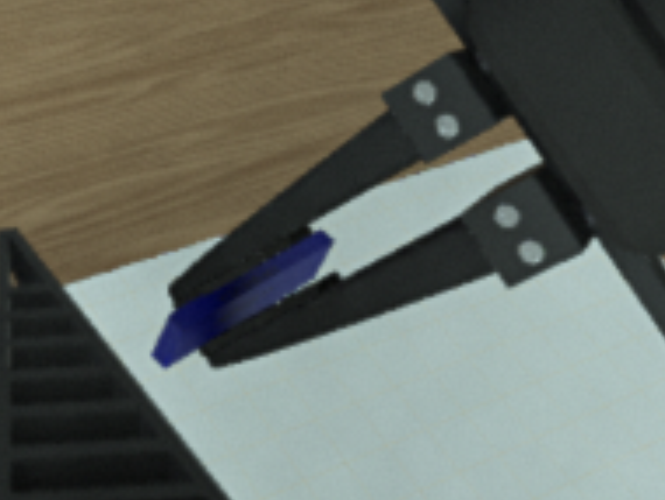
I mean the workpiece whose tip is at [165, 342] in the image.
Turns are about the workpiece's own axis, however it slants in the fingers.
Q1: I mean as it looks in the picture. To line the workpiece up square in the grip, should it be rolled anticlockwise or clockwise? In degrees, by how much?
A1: Clockwise, 24 deg
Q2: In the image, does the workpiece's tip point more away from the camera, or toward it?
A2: Toward
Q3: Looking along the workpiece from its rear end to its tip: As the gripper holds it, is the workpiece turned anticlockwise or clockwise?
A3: Clockwise
